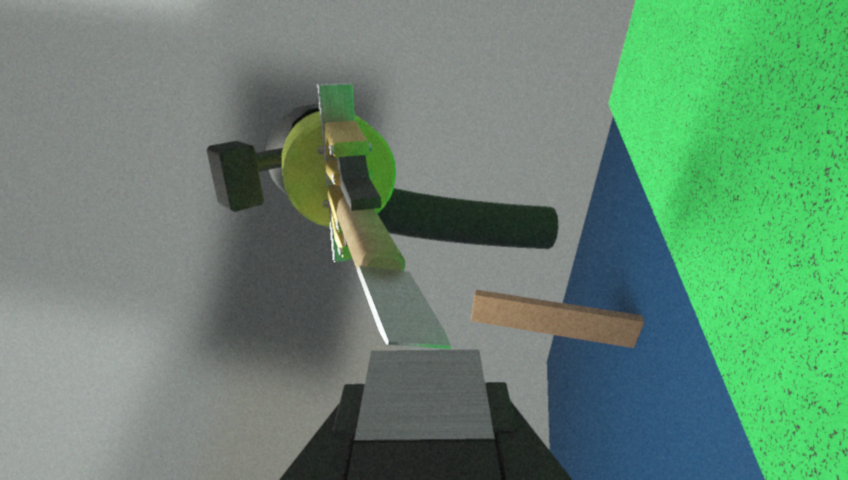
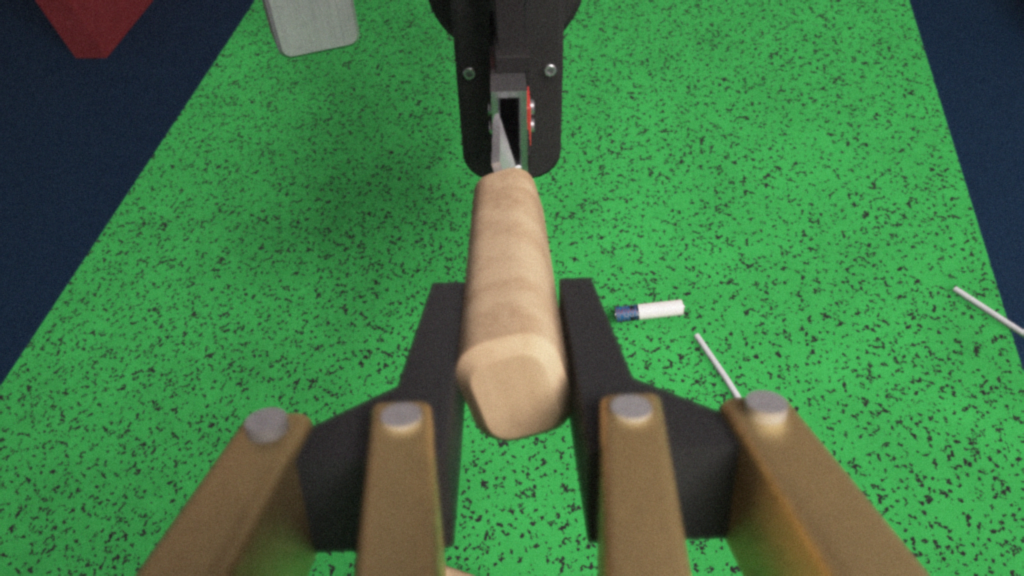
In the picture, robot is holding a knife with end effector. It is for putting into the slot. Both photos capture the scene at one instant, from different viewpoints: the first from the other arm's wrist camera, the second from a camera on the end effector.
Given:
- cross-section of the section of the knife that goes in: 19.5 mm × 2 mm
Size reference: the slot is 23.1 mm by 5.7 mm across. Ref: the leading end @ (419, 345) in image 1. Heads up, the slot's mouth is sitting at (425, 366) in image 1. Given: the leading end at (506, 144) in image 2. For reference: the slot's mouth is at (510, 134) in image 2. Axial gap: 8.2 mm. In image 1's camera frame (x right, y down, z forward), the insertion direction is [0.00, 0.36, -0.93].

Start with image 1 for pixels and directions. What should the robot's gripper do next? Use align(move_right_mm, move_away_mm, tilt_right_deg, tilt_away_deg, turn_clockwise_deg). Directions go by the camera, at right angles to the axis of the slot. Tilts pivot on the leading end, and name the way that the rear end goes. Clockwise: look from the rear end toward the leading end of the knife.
align(1.6, 1.1, 16, 0, 16)

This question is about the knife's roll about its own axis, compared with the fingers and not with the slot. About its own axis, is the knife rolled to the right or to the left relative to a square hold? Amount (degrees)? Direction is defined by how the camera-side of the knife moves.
Right, 16 degrees

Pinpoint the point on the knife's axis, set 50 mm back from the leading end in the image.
(383, 270)

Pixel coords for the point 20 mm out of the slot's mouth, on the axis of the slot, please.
(425, 326)

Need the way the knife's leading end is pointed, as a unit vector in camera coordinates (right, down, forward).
[0.28, 0.35, -0.89]

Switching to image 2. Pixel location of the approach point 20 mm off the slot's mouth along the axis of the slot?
(512, 171)

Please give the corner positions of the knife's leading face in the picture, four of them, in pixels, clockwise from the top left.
(495, 114), (498, 113), (518, 173), (514, 174)

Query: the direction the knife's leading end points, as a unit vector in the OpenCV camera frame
[-0.02, -0.45, 0.89]

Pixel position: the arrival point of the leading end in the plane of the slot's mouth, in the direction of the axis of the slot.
(506, 129)

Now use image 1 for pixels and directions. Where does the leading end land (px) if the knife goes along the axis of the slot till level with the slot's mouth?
(419, 363)
